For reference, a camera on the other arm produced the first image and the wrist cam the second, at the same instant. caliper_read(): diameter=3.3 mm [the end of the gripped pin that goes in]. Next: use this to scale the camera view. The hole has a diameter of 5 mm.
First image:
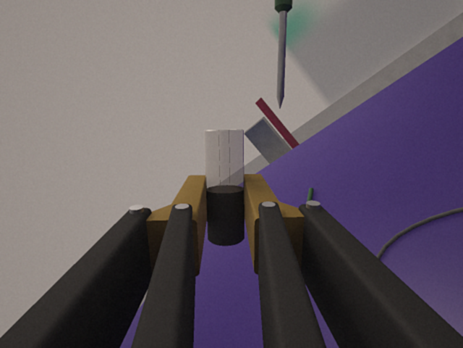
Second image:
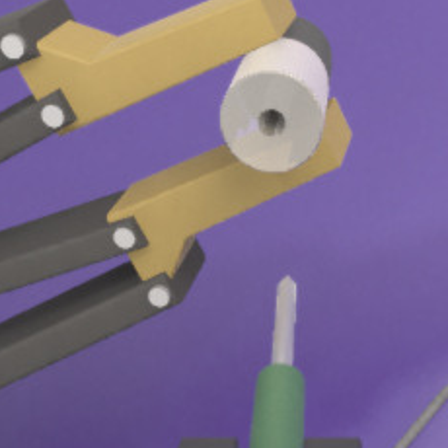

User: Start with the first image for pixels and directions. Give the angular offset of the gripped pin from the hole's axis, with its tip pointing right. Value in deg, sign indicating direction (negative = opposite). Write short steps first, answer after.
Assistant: Tip at x=279, y=108
30 mm back along its center line: x=282, y=37
If it were straight, that would be at x=280, y=36
The difference has a component of 1.8 px right
At about 2.36 px/mm, that's 1.8 / 2.36 = 0.8 mm
Its tail end leans asin(0.8 / 30) = 2° that way, so its tip points left
So: -2
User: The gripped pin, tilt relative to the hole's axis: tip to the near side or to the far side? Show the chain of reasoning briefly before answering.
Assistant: Tip at x=279, y=108
30 mm back along its center line: x=282, y=37
If it were straight, that would be at x=280, y=36
The difference has a component of 0.7 px to the far side
At about 0.81 px/mm, that's 0.7 / 0.81 = 0.9 mm
Its tail end leans asin(0.9 / 30) = 2° that way, so its tip points to the near side
So: Near side
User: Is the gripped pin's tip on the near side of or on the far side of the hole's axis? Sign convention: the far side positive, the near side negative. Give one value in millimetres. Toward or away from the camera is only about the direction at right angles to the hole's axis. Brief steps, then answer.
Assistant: The first image: tip at x=279, y=108, hole at x=223, y=129
The second image: tip at x=287, y=276, hole at x=271, y=123
Let g be the gap along the axis, d the offset away from the first image's camera, and s the offset to the right in the first image
s ≈ 25.8 mm
In the first image it looks 8.8 mm out along the axis: 1.0 g = 8.8
In the second image it looks 10.7 mm across the axis (right is positive): 0.8 d + 0.6 s = 10.7
Solving: g = 8.8 mm, d = -6.0 mm
So: -6.0
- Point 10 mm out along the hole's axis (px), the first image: x=223, y=108
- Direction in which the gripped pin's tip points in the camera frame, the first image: [-0.01, 0.99, 0.13]
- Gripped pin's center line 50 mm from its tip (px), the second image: x=278, y=412
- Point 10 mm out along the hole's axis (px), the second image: x=267, y=138
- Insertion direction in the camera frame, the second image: [0.00, -0.47, 0.88]
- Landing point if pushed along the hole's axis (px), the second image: x=290, y=258
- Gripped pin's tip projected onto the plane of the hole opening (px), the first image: x=279, y=128
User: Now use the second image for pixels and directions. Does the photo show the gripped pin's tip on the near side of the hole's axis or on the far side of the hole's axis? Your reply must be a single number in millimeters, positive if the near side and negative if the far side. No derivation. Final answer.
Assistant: -24.9
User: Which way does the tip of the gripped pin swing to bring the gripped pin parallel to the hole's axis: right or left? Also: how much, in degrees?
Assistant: Right, 2°
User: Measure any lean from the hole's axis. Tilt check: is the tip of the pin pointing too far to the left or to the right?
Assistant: left
